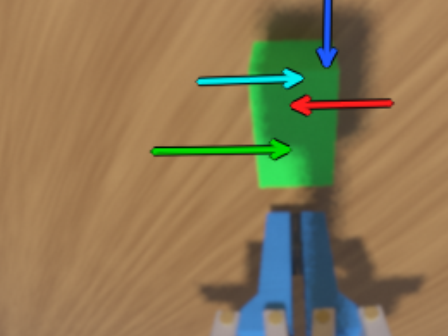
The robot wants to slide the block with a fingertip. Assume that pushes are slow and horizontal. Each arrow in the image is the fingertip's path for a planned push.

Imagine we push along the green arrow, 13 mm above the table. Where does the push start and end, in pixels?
From (154, 151) to (287, 149)

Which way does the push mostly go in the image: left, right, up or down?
right

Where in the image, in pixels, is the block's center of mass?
(294, 116)

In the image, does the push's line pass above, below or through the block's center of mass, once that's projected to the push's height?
Below it

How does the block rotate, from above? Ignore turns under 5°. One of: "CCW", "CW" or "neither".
CCW
